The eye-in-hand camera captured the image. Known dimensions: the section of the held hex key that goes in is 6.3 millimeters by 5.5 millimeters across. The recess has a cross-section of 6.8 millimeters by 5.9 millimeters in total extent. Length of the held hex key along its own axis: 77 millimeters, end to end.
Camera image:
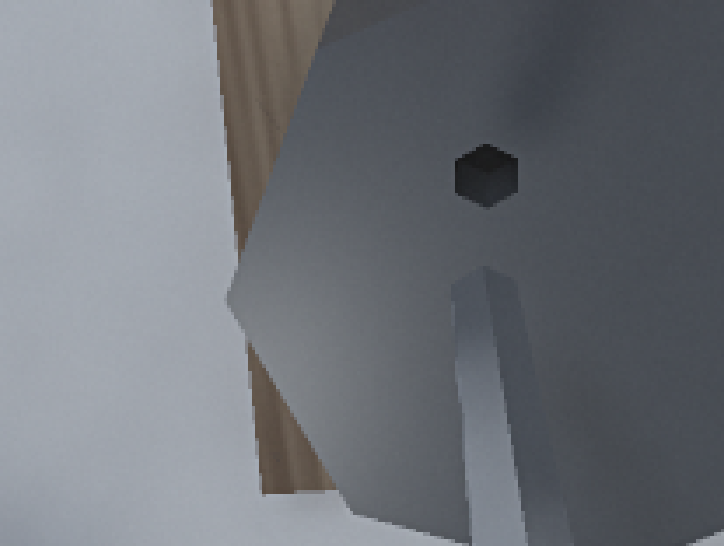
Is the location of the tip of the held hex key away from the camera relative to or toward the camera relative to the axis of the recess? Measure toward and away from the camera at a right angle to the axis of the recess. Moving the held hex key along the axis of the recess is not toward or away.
away
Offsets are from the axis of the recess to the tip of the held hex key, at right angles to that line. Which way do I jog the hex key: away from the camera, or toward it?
toward
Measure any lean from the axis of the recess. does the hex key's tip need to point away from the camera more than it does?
no
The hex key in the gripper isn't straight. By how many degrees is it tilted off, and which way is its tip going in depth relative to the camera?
7°, tip away from the camera
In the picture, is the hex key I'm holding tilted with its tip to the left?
Yes
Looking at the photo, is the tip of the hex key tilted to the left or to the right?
To the left.
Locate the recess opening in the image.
[486, 175]
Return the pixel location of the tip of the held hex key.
[483, 298]
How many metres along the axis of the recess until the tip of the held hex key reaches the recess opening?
0.0142 m
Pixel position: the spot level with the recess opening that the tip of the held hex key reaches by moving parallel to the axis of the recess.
[485, 219]
